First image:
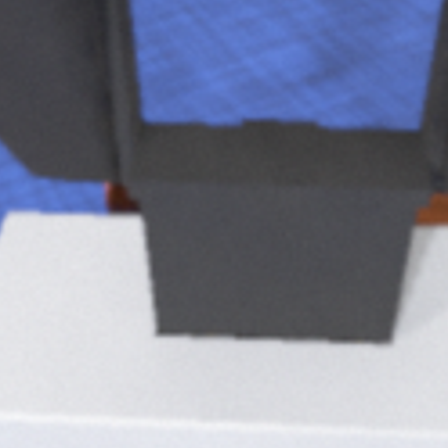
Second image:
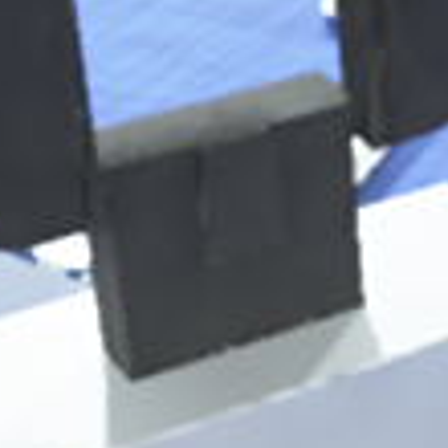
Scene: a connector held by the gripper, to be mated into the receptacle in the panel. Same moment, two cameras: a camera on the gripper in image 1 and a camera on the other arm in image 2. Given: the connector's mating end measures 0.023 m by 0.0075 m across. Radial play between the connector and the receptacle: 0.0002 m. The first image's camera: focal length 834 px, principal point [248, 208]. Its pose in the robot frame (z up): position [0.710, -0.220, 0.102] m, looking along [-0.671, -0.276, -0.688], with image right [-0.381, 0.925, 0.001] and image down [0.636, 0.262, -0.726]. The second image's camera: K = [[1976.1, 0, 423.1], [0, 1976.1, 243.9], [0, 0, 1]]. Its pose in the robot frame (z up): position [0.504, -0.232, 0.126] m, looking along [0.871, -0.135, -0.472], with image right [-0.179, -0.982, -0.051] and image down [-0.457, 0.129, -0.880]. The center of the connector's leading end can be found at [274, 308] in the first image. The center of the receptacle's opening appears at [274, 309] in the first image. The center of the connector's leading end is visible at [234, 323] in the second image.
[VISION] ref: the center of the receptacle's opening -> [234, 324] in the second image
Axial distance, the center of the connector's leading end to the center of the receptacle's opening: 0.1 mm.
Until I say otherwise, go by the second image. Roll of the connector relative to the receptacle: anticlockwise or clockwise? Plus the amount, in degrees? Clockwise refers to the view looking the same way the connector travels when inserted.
0 degrees

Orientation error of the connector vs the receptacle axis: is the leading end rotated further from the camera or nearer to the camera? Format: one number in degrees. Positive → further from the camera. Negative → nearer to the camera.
0

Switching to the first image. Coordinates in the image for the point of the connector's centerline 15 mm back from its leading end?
[278, 200]

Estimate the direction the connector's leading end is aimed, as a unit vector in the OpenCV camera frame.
[0.00, 0.73, 0.69]

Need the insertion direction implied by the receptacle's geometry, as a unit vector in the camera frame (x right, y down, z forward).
[0.00, 0.73, 0.69]

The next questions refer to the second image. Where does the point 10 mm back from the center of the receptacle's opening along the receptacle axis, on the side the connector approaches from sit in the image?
[223, 226]

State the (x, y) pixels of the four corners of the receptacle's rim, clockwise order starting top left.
[97, 344], [329, 271], [369, 305], [131, 383]

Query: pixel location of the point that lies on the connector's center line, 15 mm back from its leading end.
[218, 174]

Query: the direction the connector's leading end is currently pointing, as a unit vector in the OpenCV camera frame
[0.05, 0.88, 0.47]

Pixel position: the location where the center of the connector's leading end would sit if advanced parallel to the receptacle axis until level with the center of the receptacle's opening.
[234, 324]

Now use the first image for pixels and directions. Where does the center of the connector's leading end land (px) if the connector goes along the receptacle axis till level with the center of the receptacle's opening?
[274, 309]
